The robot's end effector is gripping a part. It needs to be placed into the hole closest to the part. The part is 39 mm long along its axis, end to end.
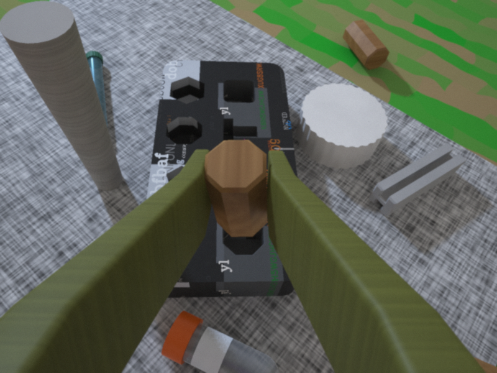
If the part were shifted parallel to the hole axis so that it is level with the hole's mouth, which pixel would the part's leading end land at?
(238, 250)

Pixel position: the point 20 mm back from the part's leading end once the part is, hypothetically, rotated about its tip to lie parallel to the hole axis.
(245, 188)

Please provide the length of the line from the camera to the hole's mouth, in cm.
19.1 cm

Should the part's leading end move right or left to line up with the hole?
Right

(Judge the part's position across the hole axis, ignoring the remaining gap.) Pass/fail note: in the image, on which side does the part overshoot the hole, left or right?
Left

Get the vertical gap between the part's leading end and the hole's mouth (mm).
37.5

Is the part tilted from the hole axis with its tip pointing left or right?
Right

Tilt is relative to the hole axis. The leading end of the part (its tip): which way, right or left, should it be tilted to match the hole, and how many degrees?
Left, 6°

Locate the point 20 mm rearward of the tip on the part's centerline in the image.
(239, 191)

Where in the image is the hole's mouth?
(243, 235)

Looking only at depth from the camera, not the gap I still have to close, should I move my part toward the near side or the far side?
Toward the far side.

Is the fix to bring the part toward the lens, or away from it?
Away from the lens, 8.5 mm.

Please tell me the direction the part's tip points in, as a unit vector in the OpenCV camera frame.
[0.05, 0.49, 0.87]

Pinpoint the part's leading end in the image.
(242, 214)

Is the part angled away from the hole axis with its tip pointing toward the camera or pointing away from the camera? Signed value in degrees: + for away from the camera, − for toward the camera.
4

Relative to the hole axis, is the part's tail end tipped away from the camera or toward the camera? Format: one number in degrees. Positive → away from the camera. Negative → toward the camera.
-4
